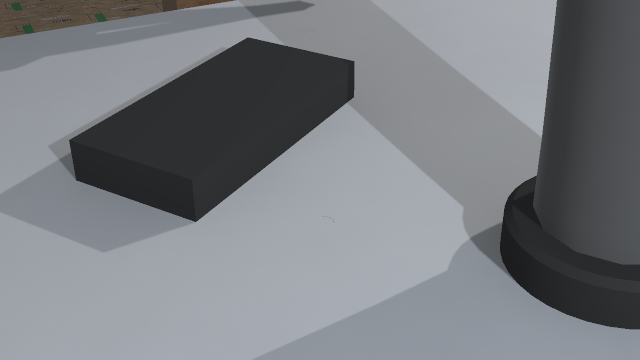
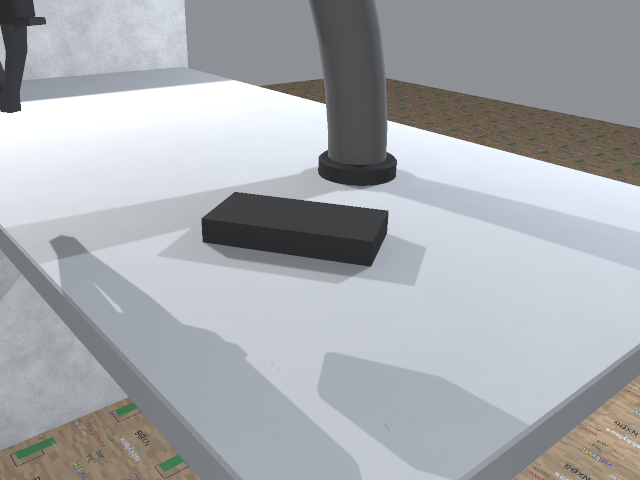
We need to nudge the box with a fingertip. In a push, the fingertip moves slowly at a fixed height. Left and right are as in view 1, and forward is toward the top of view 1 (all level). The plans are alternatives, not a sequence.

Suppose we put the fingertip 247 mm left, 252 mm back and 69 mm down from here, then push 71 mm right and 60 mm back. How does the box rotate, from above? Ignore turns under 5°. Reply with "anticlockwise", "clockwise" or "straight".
anticlockwise

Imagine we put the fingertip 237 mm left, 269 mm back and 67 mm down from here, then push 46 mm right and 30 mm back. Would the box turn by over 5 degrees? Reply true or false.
true

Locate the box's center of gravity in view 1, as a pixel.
(225, 116)

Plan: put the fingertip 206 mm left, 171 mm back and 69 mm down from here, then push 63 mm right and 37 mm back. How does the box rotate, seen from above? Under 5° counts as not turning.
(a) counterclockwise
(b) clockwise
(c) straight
b

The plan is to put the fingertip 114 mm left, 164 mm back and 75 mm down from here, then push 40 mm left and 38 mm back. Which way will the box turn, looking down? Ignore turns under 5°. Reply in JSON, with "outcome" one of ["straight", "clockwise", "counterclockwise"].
{"outcome": "counterclockwise"}

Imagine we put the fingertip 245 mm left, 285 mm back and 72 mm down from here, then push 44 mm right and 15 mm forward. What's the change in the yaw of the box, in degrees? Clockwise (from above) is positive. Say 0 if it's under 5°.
-13

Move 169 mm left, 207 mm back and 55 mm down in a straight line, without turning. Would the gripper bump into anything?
No.

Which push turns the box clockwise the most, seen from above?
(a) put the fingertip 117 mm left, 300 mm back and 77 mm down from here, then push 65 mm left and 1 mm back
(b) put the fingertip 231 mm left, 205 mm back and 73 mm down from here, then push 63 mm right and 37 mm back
(a)

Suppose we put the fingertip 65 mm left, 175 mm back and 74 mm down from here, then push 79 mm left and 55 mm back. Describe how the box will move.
It slides along with almost no turn.
